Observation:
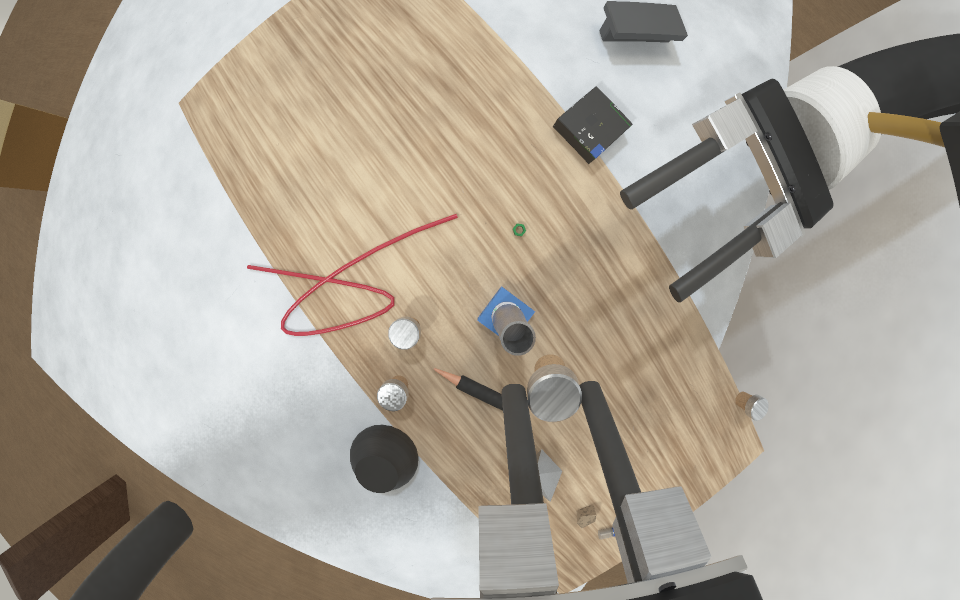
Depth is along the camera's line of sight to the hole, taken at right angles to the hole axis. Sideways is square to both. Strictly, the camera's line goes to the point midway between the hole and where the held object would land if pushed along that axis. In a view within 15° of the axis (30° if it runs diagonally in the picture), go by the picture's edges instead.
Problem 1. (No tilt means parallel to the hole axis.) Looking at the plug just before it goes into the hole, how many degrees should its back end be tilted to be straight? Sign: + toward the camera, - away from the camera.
+3°

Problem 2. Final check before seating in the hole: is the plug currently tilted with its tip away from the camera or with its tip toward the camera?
It is tilted with its tip 3° toward the camera.

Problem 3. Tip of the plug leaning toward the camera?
Yes

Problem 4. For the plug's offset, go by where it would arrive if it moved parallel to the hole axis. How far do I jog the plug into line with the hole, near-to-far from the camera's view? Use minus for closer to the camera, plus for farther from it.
-14.9 mm

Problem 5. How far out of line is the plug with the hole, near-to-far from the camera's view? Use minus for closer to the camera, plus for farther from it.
+14.9 mm

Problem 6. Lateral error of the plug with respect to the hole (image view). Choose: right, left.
Right

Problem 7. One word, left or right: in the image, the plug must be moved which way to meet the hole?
left

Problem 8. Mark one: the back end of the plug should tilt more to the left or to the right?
right
